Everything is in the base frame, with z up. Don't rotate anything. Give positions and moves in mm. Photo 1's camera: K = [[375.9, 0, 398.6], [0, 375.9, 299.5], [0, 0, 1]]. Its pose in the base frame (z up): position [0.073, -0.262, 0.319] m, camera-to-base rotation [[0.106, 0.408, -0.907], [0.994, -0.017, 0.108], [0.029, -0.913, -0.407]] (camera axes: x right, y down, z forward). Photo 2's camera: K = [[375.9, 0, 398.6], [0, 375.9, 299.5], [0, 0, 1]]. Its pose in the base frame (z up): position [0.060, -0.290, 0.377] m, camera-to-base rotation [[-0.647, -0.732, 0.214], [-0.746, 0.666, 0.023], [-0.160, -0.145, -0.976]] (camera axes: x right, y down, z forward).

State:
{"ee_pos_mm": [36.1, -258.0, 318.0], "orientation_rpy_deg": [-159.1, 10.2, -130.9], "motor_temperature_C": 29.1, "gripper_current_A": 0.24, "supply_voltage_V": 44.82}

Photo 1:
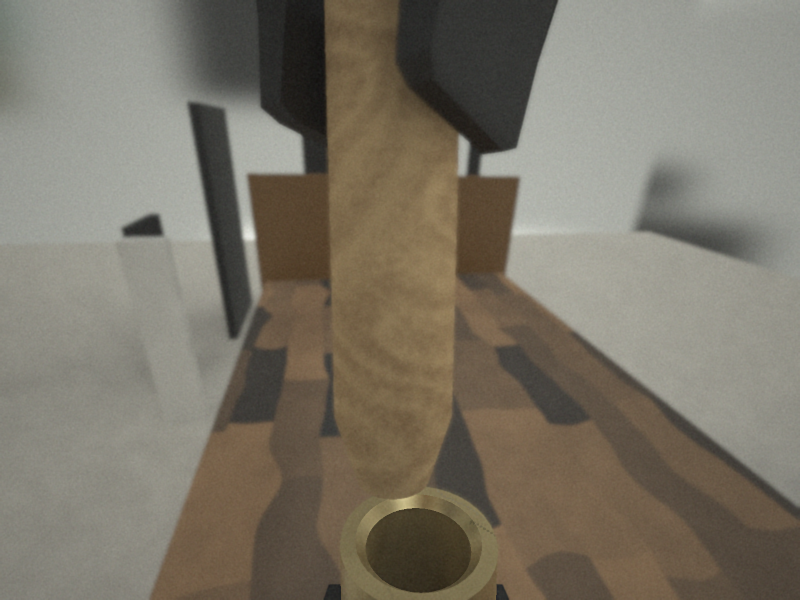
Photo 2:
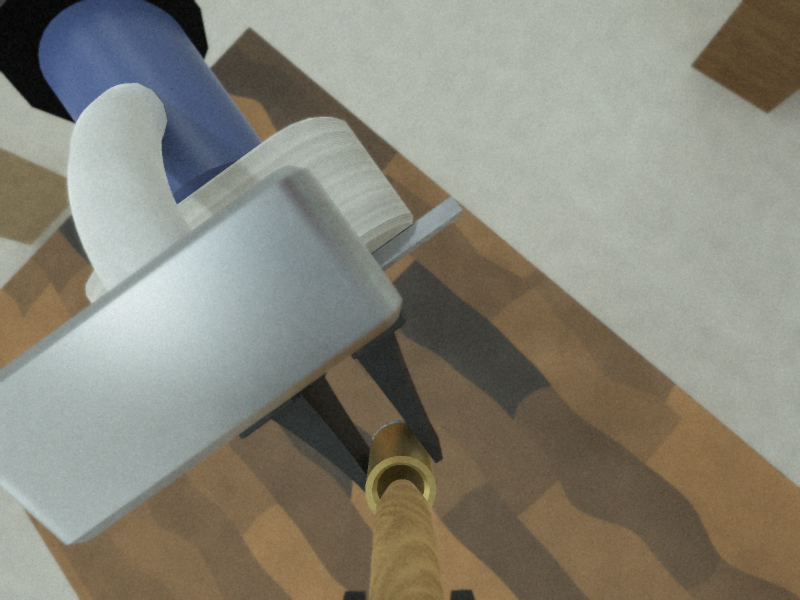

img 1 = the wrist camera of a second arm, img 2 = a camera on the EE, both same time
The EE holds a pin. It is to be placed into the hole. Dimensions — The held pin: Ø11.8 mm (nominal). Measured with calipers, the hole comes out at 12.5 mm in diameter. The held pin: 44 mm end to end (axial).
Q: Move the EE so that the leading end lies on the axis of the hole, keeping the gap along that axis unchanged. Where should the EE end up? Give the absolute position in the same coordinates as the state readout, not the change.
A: [32.6, -254.7, 317.0]
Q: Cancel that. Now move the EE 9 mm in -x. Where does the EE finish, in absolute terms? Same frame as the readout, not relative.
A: [27.1, -258.0, 318.0]
